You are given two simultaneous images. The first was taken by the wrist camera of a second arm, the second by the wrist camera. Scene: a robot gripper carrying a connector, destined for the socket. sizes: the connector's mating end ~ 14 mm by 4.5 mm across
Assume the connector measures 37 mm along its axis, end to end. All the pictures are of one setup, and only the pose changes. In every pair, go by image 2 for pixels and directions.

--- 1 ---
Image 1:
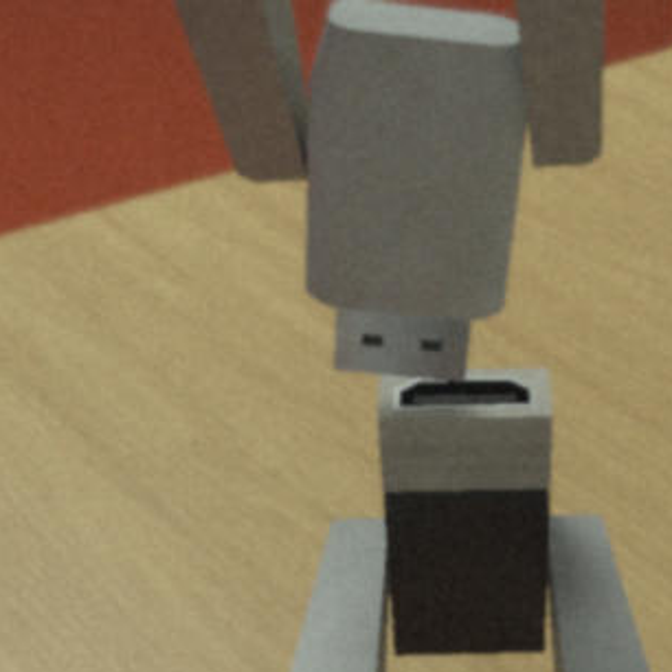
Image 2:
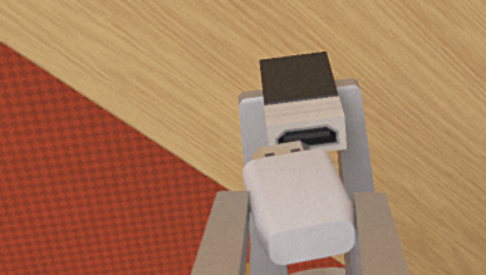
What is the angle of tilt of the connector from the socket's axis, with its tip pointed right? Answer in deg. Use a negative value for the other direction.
-6
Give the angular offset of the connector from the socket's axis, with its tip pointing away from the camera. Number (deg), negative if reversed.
+1
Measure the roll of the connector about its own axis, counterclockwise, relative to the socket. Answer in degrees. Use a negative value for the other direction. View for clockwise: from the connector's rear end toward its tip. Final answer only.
-1
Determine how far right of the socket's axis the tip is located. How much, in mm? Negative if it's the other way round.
-7
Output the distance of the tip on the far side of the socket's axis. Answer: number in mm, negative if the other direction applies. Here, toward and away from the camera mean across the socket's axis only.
0
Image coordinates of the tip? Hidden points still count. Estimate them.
(280, 151)

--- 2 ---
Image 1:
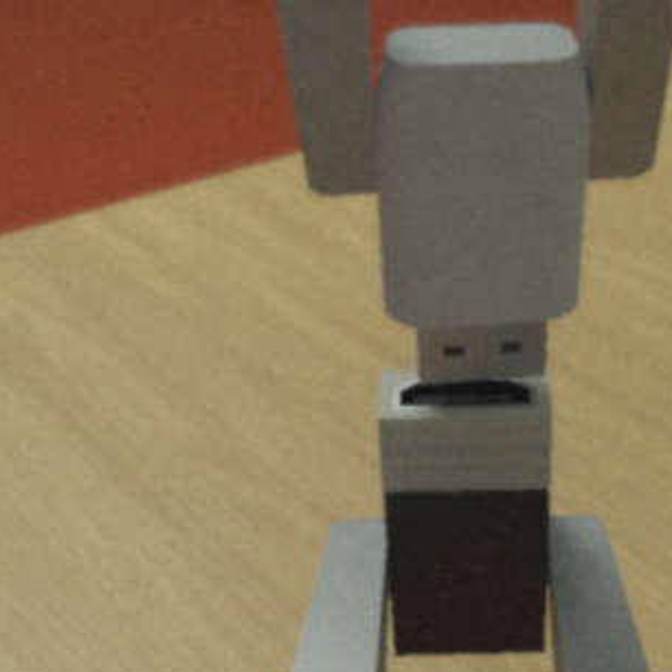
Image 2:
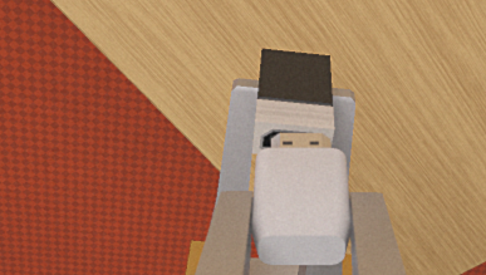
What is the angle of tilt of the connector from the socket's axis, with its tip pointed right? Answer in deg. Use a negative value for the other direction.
0
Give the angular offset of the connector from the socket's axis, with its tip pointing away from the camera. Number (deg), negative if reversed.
-3
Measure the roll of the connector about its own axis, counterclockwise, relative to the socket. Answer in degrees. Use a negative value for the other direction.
+6
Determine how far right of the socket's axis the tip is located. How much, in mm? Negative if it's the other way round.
+2
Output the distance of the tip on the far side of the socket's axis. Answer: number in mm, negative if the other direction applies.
-2
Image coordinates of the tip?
(300, 139)

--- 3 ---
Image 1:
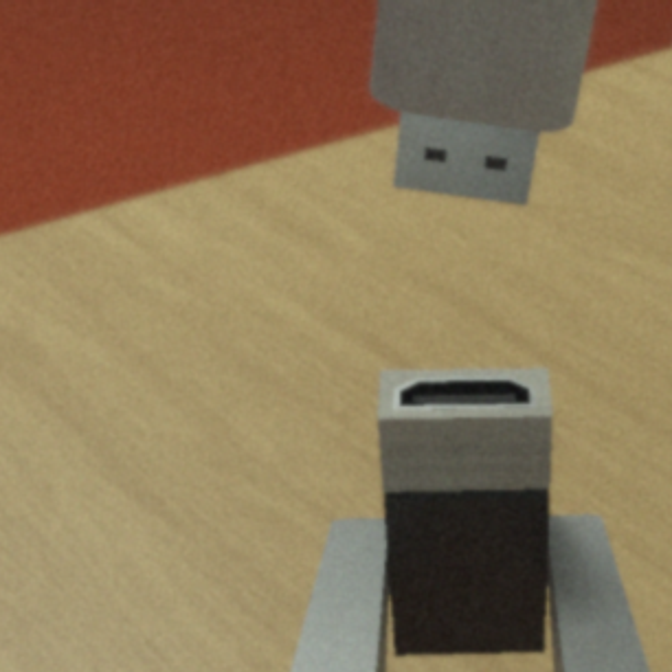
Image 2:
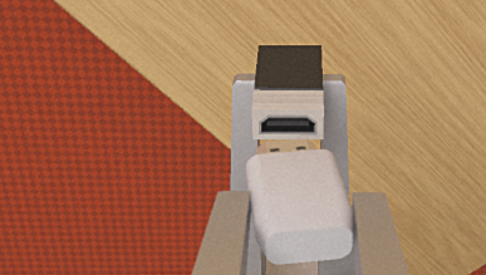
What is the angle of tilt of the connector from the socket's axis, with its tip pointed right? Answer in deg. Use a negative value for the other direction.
-9
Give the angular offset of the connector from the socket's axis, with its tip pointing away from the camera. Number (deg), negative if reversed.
+3
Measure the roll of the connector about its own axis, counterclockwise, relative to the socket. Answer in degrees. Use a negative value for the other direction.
0
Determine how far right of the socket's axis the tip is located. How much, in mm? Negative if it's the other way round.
0
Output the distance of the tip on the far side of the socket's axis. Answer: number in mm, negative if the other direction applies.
-7
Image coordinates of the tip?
(285, 147)

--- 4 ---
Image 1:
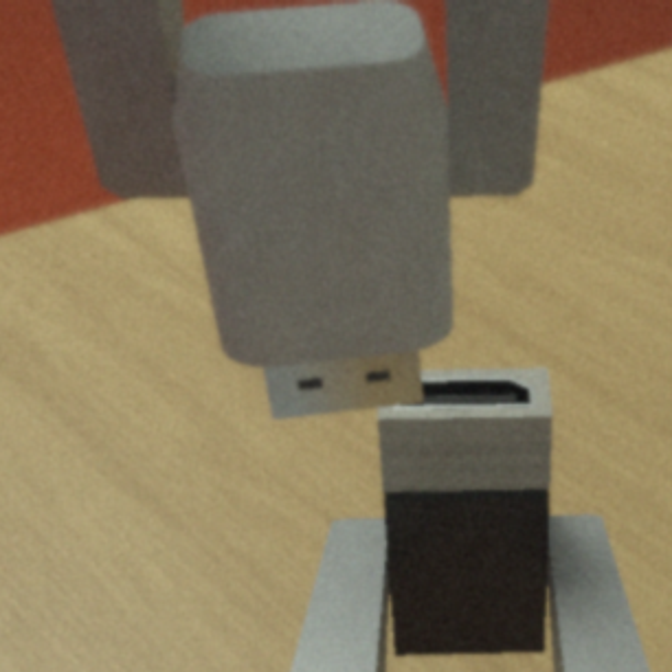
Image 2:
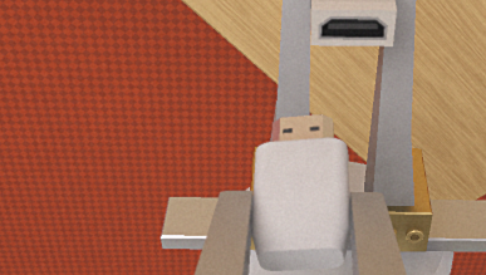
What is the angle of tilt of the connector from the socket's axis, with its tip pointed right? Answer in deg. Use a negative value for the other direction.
+1
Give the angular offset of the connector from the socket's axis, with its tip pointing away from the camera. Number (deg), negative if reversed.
-10
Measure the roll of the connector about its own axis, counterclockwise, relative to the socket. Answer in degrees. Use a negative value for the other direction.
+8
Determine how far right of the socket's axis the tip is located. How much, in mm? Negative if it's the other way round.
-12
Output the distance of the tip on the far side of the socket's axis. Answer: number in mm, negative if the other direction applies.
+17
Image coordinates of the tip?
(302, 121)

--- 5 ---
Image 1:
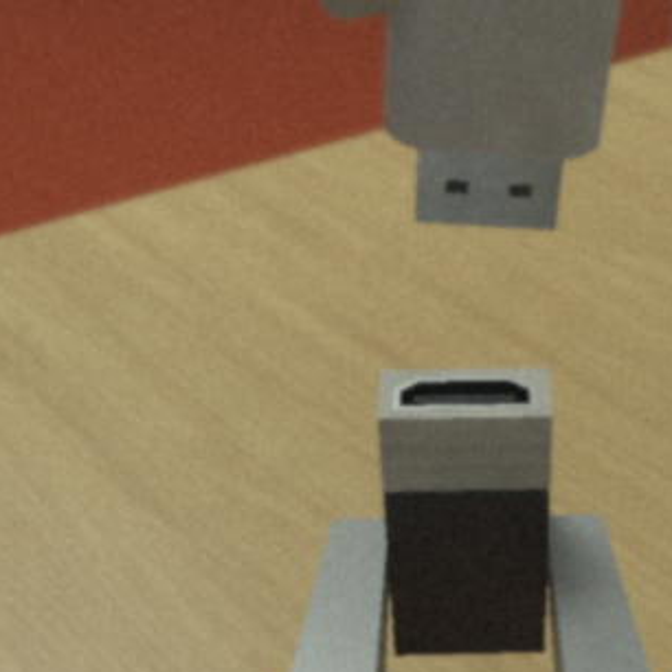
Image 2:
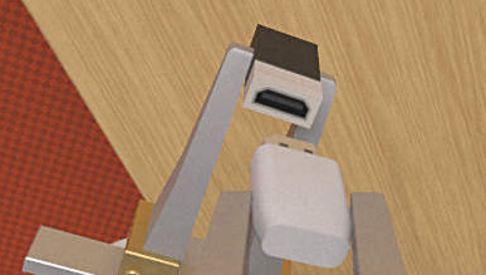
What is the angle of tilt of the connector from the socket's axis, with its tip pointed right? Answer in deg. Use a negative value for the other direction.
-4
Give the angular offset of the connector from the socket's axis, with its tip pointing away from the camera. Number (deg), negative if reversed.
-3
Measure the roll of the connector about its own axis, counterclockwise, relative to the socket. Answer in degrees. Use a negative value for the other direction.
+1
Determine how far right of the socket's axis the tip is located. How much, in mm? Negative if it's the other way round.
+2
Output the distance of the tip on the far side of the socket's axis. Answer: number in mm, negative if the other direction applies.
+1
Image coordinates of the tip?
(291, 146)

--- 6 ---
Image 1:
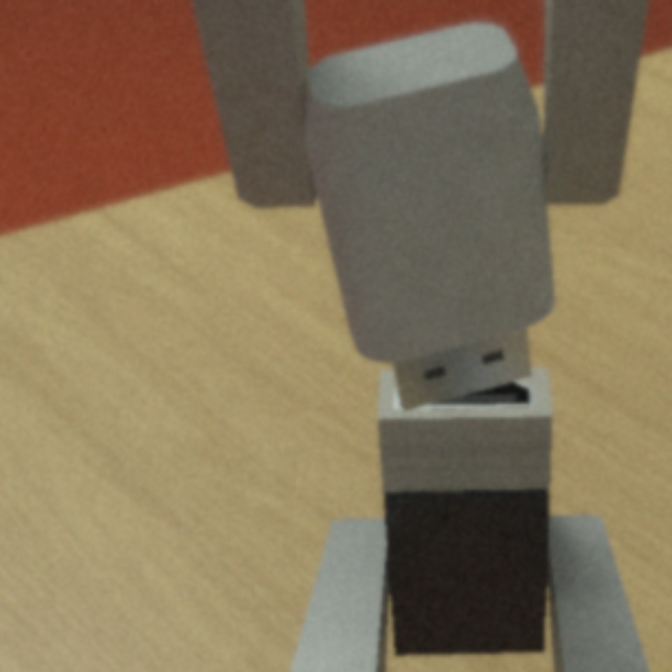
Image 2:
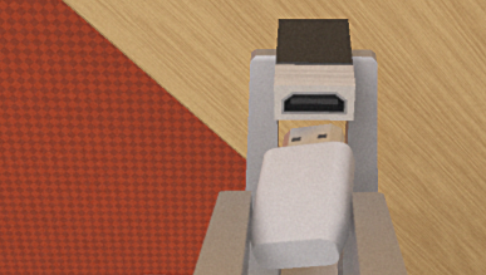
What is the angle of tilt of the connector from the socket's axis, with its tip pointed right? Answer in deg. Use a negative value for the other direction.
+6
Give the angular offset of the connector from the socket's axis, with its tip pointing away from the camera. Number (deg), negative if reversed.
-9
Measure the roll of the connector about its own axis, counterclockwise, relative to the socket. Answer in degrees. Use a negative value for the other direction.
+14
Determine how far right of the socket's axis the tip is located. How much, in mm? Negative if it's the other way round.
0
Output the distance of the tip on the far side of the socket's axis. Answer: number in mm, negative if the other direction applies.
+5
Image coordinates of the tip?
(313, 132)
